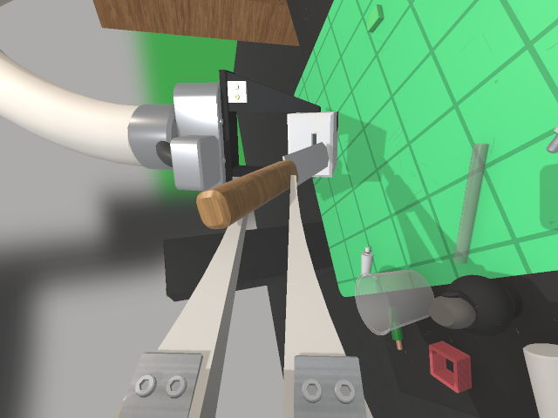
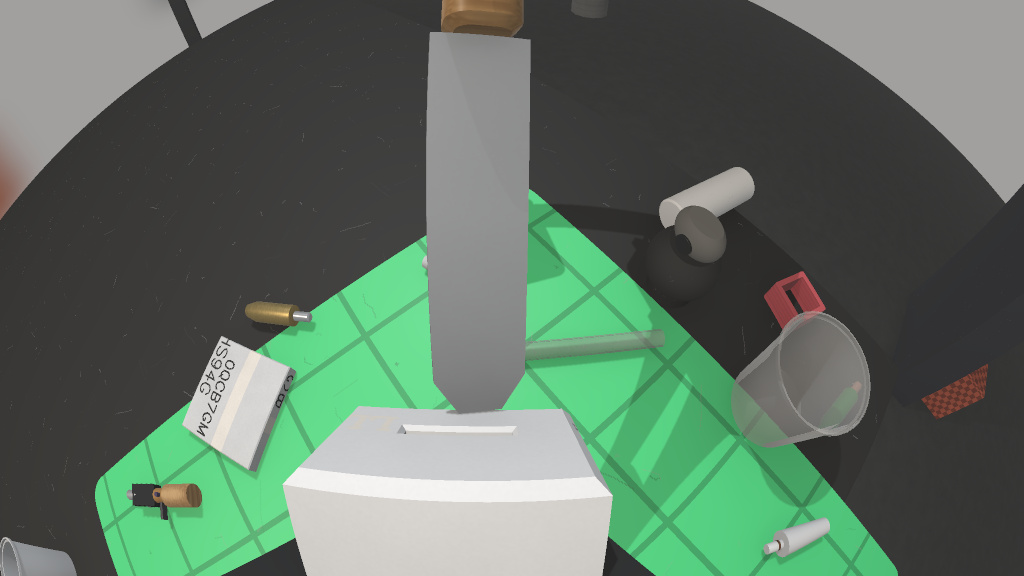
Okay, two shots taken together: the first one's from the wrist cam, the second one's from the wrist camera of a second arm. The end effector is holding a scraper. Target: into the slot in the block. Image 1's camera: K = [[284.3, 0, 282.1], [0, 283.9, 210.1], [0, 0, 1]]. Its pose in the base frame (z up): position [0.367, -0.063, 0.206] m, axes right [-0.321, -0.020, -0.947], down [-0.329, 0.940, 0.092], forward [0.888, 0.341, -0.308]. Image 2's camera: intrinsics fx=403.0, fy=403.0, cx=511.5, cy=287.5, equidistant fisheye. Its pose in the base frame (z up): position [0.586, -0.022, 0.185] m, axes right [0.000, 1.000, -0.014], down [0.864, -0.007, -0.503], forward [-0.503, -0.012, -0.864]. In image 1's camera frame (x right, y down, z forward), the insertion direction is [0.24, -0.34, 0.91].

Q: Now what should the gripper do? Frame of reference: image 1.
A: Swing the scraper's tail end 12 deg right, pivoting on its tip. Roll it 14 deg clockwise, as seen from its tail end. Shift the scraper 10.4 mm left and 3.6 mm up in the image. Then guide it straight in.
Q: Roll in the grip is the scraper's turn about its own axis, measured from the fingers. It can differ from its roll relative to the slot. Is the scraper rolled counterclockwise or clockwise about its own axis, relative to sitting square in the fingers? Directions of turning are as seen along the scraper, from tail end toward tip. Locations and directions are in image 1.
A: counterclockwise
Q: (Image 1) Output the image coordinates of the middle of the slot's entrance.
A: (314, 147)
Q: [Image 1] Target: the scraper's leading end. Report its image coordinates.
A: (327, 153)
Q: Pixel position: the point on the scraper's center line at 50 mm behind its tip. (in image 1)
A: (303, 164)
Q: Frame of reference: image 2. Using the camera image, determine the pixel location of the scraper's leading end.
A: (480, 410)
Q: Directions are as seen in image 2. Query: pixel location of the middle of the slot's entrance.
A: (457, 430)
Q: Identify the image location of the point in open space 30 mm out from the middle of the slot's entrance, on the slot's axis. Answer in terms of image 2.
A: (454, 270)
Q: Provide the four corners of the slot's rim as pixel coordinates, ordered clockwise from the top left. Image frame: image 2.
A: (405, 426), (512, 427), (512, 433), (402, 431)
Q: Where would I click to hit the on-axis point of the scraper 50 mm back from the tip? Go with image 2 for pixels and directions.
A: (478, 163)
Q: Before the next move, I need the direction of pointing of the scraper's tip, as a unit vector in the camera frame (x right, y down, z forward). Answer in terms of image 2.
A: [-0.01, 0.97, 0.24]
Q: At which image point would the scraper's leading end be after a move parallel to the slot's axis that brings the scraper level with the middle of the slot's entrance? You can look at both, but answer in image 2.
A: (480, 412)
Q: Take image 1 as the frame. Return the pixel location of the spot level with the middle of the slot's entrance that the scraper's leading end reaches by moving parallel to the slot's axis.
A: (327, 152)
